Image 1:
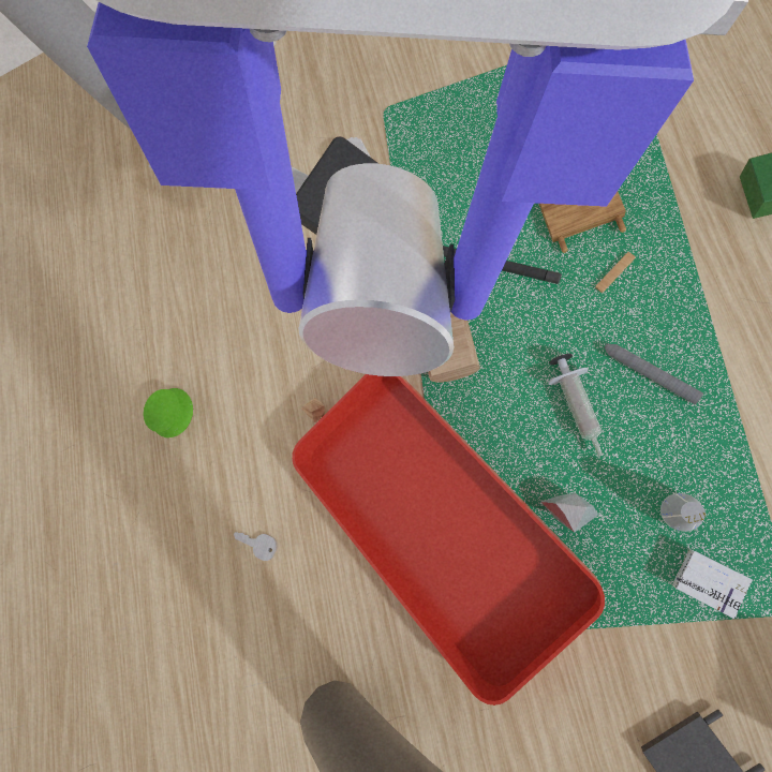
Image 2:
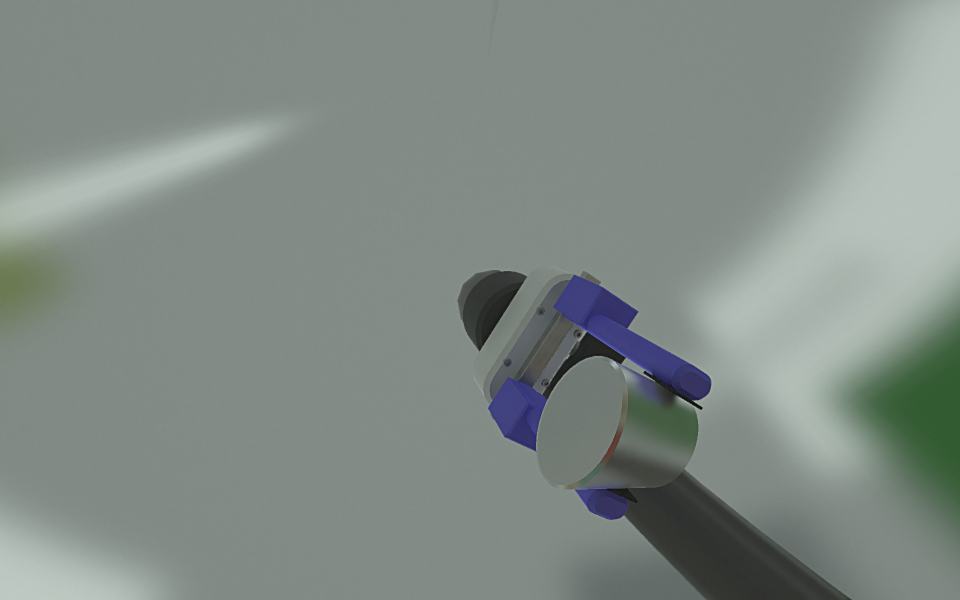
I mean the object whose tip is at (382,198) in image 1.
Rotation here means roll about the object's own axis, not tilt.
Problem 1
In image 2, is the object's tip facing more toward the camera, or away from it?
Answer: Toward
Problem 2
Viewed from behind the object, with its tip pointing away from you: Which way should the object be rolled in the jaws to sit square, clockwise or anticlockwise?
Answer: Anticlockwise
